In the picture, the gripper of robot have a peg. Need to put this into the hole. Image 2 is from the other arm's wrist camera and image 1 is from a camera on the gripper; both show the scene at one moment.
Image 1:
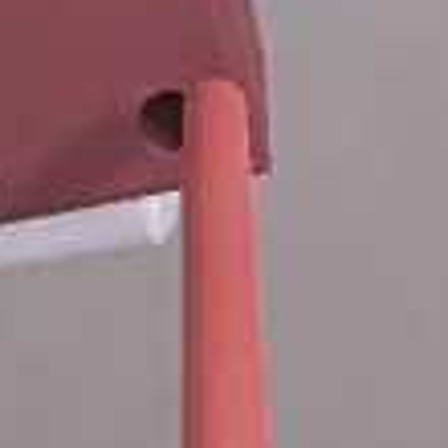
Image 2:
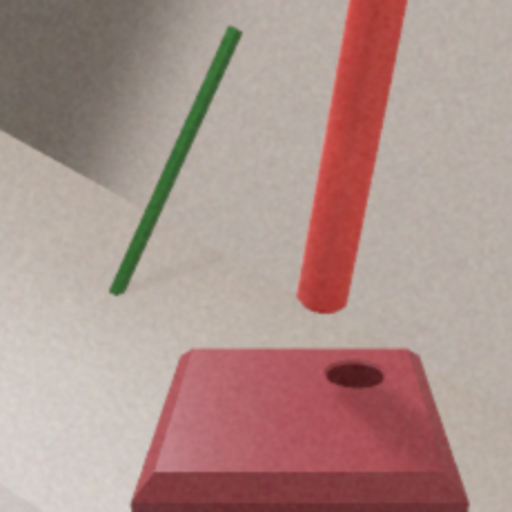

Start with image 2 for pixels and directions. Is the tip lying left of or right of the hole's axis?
left

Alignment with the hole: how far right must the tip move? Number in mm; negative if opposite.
3.9

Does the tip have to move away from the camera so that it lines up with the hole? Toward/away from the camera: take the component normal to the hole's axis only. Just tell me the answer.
no

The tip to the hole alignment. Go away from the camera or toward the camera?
toward

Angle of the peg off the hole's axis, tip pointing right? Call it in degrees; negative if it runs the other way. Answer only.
-10
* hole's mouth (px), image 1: [170, 122]
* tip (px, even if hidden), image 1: [213, 100]
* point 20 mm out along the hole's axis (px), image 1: [159, 221]
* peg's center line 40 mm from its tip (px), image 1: [223, 421]
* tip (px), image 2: [320, 307]
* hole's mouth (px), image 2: [355, 373]
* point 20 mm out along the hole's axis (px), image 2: [359, 190]
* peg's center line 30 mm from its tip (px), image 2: [372, 33]
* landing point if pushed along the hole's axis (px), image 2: [320, 352]
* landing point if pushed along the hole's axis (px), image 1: [214, 77]
